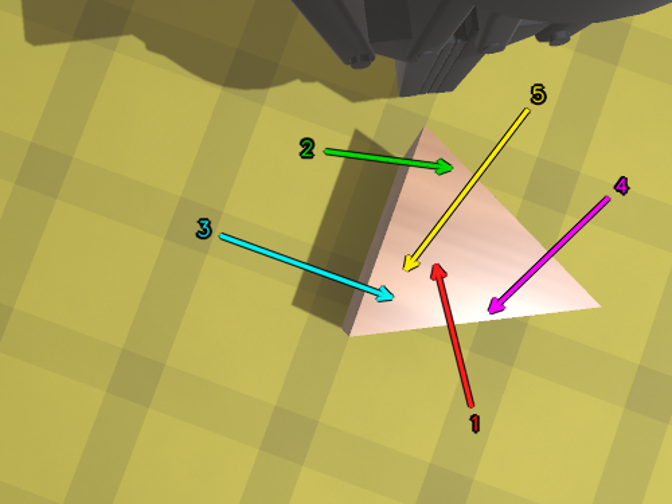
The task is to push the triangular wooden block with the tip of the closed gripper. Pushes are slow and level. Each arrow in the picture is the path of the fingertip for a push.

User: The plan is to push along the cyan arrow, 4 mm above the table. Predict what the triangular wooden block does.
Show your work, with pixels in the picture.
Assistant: The push goes from [221, 236] to [390, 297].
In the picture, it goes mostly right.
The center of mass is at [441, 260]. Projected to the push's height, it's at [429, 263].
The push's line passes below the center of mass.
Pushing right, below the center of mass, turns it counterclockwise.
Answer: It slides, and turns counterclockwise by about 35° (seen from above).
